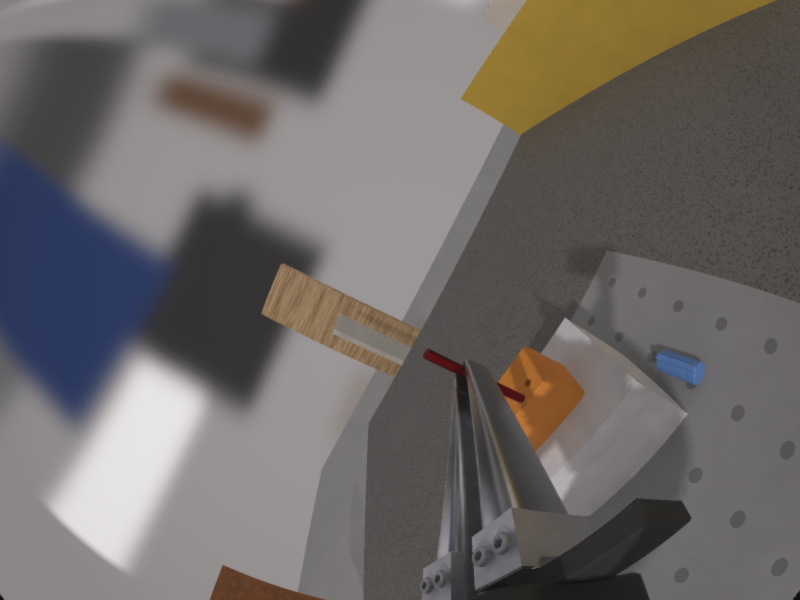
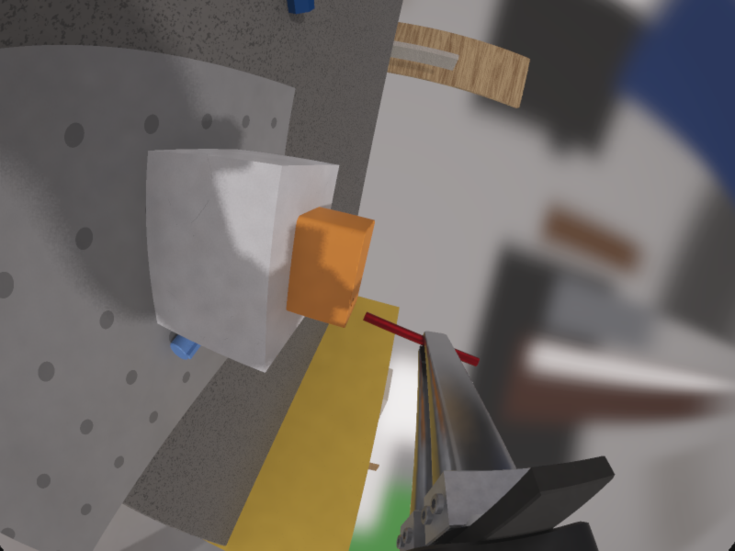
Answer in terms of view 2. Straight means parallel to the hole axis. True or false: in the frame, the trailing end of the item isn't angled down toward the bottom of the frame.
False
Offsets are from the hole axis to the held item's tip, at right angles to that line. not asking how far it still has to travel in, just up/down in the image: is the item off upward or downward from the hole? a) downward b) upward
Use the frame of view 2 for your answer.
a
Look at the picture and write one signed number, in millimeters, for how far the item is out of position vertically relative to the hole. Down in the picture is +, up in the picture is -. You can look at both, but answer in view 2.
+6.0 mm
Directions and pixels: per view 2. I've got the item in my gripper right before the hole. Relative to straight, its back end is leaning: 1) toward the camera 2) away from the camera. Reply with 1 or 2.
1
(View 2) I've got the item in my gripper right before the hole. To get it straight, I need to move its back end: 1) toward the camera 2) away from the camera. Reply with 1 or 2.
2
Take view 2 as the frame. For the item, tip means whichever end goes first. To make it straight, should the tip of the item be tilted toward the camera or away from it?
The tip should be tilted 4° toward the camera.
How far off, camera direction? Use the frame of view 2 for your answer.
18.0 mm too close to the camera.
